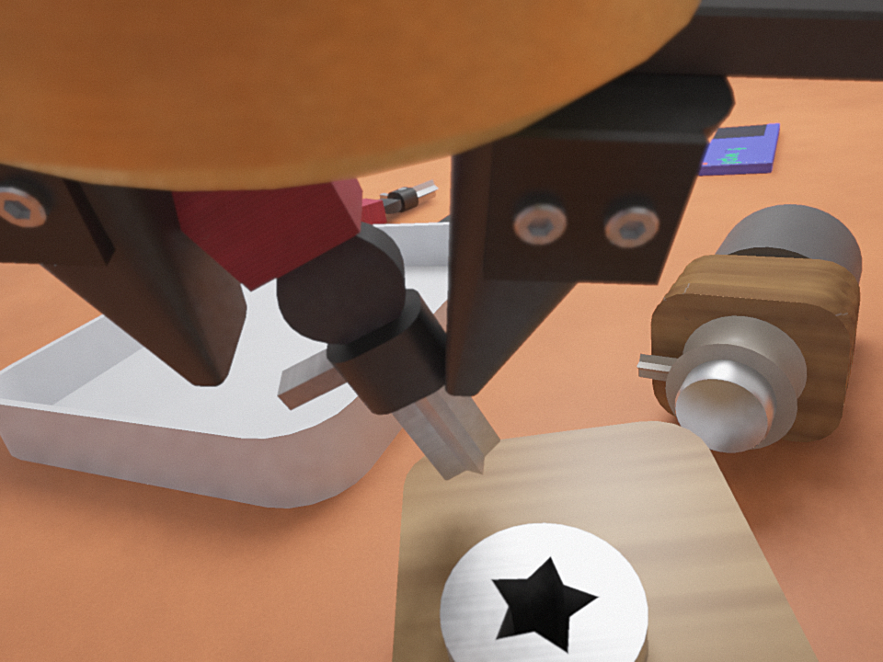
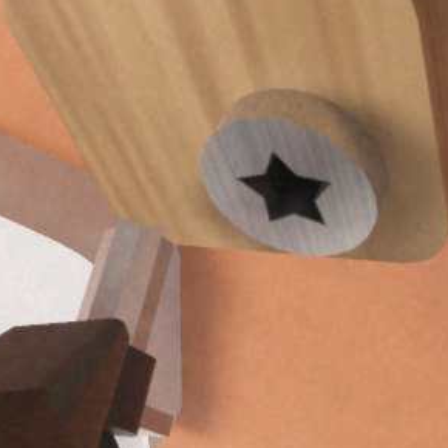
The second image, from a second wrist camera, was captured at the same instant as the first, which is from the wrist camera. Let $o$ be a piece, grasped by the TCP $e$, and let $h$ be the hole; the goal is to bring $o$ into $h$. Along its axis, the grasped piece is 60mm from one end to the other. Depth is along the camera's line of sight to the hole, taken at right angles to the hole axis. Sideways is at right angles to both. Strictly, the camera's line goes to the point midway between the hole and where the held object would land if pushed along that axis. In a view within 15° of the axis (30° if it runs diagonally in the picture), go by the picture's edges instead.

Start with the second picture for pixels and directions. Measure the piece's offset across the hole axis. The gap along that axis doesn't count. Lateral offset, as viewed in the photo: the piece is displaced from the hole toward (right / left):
Left
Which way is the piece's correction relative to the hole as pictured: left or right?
Right
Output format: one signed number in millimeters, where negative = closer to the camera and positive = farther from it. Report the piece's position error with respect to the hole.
22.8
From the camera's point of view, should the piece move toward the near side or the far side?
Toward the near side.
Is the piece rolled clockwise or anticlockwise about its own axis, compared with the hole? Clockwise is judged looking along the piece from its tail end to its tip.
anticlockwise
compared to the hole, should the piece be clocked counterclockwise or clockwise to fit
clockwise
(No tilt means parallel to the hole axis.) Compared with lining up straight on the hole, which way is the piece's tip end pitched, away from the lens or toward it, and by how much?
Toward the lens, 13°
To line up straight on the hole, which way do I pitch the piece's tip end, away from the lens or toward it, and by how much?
Away from the lens, 13°
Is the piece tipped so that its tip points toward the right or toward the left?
Its tip points toward the left.
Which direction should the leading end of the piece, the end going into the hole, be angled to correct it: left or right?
right
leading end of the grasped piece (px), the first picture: [469, 455]
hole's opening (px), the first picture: [540, 603]
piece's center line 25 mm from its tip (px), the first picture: [389, 347]
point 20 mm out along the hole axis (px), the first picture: [525, 491]
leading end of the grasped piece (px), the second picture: [140, 232]
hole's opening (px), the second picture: [286, 192]
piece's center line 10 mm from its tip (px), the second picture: [123, 292]
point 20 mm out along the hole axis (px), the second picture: [230, 304]
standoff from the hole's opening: 0.26 cm
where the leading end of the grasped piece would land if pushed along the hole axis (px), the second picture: [148, 220]
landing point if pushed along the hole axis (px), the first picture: [472, 467]
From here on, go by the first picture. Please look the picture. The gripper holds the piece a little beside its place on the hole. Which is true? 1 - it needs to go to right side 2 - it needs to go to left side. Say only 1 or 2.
1
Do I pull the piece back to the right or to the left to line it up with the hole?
right
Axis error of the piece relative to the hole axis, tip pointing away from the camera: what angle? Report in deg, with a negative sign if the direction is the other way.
3
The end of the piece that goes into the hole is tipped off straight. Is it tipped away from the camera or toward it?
away
